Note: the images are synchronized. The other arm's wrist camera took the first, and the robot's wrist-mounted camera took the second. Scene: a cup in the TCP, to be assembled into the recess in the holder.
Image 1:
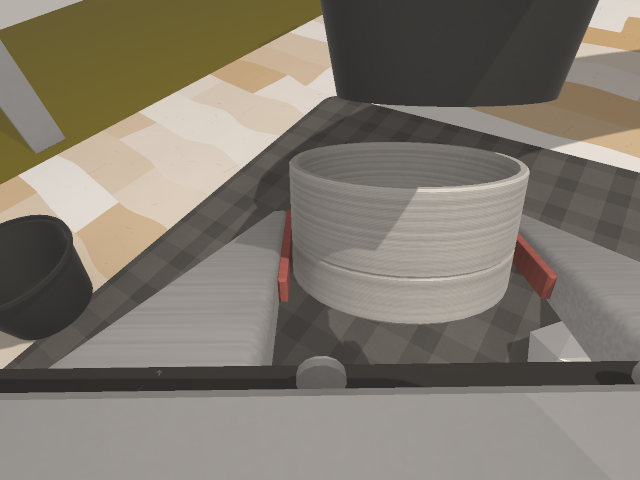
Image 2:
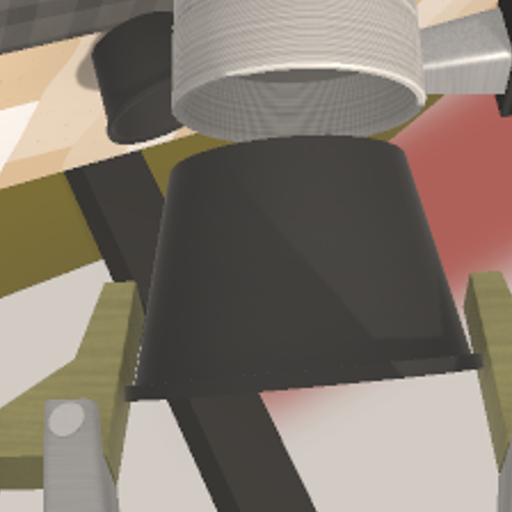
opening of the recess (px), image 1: [403, 159]
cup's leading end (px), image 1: [440, 94]
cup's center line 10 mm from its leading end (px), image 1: [446, 35]
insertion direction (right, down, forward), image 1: [0.01, 0.92, 0.38]
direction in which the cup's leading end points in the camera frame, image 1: [0.02, 0.91, 0.42]
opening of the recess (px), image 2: [299, 111]
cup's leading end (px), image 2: [288, 169]
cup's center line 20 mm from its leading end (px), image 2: [298, 292]
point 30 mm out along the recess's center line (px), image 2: [306, 283]
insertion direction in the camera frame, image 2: [-0.04, -0.94, 0.34]
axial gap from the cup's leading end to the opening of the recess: 12.0 mm
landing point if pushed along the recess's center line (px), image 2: [286, 101]
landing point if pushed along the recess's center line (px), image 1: [433, 157]
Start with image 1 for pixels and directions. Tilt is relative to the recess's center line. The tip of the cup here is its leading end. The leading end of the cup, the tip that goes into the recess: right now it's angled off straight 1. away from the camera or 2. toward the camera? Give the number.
1
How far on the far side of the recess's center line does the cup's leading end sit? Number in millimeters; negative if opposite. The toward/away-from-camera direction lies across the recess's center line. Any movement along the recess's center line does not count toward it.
+2.8
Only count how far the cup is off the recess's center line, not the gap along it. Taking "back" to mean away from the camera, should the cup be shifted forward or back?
forward
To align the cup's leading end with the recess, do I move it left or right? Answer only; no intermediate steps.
left
